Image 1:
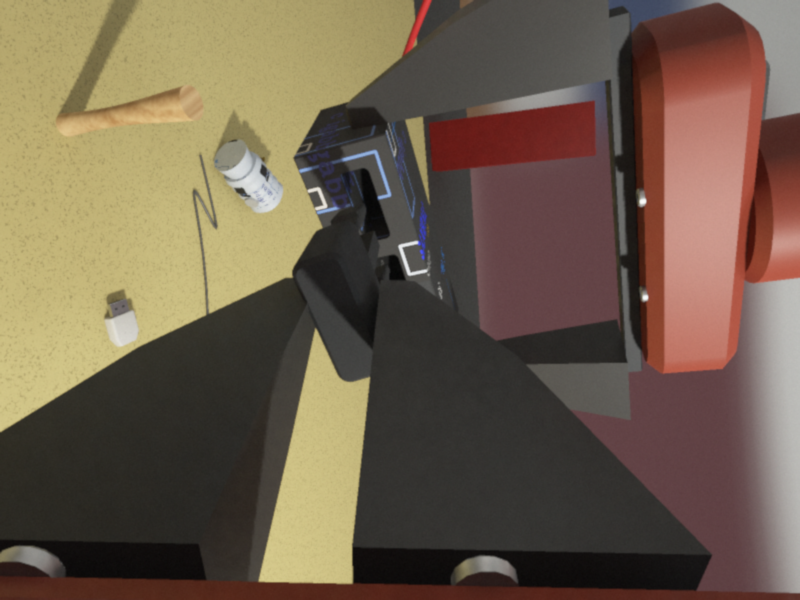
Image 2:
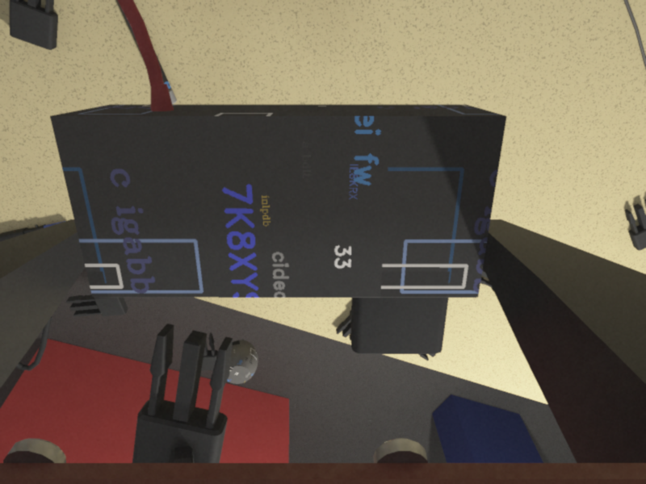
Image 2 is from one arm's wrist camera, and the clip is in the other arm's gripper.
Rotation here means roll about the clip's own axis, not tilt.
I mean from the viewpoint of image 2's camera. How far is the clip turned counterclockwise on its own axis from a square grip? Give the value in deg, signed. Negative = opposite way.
-21.1

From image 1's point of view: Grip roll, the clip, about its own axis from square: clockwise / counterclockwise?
Counterclockwise
